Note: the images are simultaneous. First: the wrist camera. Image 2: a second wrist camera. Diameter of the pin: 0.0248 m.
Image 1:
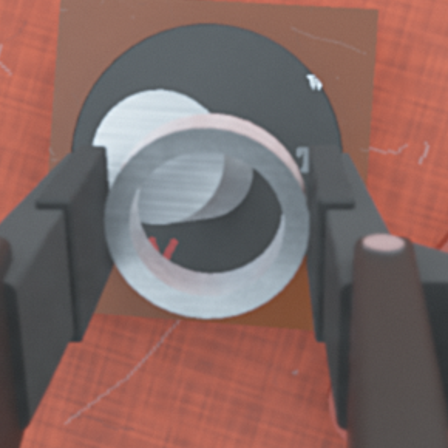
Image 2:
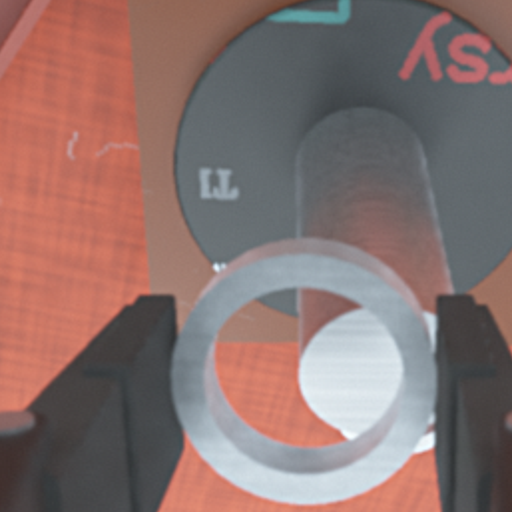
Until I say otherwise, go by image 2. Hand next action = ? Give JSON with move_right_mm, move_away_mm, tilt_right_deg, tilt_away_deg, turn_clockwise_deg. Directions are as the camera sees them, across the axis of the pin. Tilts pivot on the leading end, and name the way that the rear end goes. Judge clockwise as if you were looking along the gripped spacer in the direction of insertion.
{"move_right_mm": 10.5, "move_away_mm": 9.7, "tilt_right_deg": 3, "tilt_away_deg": 20, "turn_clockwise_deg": 0}
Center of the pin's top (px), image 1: (157, 157)
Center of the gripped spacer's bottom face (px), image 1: (210, 207)
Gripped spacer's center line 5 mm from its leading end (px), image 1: (208, 217)
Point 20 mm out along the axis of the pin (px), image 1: (133, 150)
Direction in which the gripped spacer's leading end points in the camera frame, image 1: [0.00, -0.33, 0.94]
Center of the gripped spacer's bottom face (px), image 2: (308, 360)
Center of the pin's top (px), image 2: (384, 374)
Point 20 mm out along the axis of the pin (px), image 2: (395, 470)
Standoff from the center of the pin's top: 7.5 mm
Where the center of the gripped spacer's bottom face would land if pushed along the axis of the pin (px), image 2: (307, 326)
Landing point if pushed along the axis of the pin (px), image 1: (215, 207)

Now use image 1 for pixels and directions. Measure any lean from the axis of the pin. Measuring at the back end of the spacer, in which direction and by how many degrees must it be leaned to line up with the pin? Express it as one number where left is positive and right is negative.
+4°

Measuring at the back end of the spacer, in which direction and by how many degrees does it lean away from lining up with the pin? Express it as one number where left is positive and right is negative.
-4°
